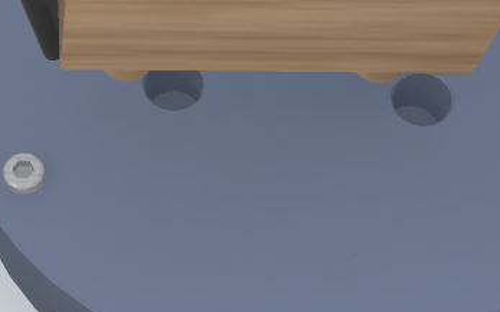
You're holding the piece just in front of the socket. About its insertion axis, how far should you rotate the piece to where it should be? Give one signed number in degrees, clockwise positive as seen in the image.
+8°
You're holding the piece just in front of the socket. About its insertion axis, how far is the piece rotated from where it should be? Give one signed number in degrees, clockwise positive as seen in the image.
-8°
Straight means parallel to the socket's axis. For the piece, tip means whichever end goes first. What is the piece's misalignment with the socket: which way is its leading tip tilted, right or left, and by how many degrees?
Left, 7 degrees
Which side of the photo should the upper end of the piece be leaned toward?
The left.
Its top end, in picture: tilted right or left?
right
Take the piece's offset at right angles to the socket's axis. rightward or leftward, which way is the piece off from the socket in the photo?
leftward
